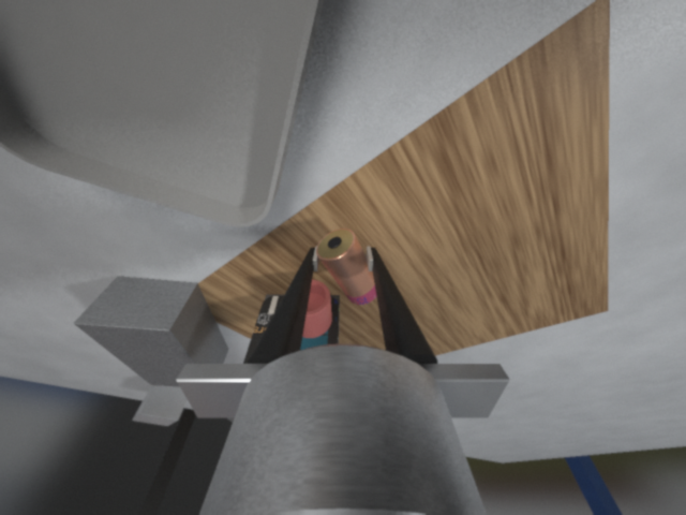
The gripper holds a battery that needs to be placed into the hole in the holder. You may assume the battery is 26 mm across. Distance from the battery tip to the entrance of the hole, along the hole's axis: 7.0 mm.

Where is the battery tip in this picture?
(363, 289)
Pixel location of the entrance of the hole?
(307, 296)
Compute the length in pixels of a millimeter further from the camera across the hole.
1.1
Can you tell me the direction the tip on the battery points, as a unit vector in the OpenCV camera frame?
[0.40, 0.64, 0.65]
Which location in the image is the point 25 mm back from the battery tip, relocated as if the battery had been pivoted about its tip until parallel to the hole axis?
(365, 265)
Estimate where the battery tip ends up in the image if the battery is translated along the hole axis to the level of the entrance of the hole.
(363, 295)
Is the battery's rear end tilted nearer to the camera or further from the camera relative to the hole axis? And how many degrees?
0°
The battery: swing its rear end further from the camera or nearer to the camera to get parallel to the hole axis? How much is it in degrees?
0°
